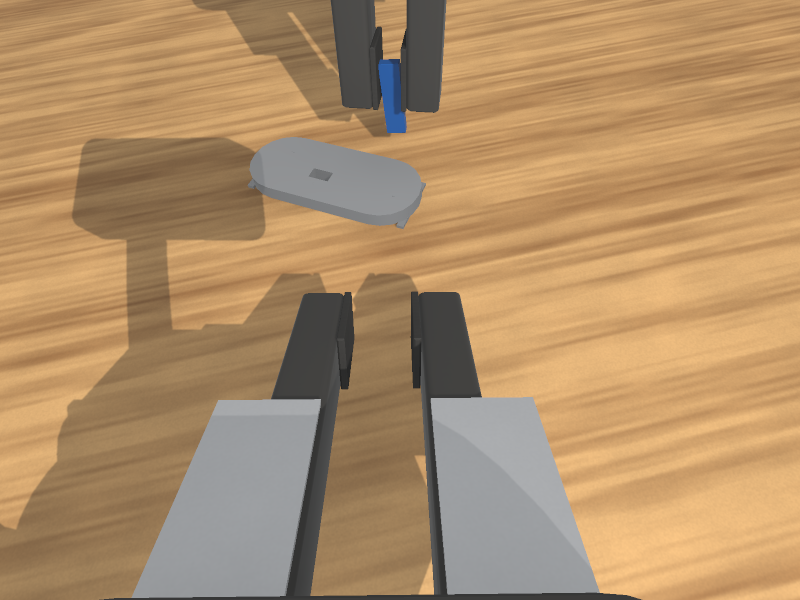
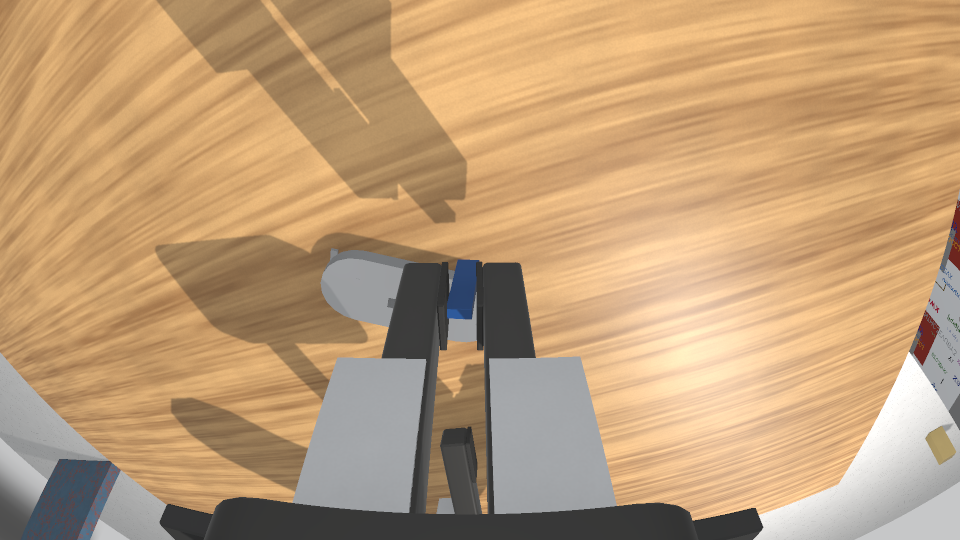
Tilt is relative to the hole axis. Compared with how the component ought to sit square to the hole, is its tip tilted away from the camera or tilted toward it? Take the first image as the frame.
Toward it

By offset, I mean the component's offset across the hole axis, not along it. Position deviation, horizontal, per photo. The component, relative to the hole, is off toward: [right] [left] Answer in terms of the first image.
Right

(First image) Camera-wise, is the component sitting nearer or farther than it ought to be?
farther

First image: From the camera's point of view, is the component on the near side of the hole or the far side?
The far side.

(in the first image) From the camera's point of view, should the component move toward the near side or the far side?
Toward the near side.

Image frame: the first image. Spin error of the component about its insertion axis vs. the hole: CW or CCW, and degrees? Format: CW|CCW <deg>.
CCW 15

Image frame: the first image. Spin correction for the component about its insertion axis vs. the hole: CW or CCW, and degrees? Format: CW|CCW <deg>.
CW 15

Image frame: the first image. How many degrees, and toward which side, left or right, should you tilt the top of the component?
2 degrees, right

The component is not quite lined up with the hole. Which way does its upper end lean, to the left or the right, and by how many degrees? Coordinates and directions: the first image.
To the left, 2°

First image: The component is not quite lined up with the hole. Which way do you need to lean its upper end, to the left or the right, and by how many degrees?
To the right, 2°
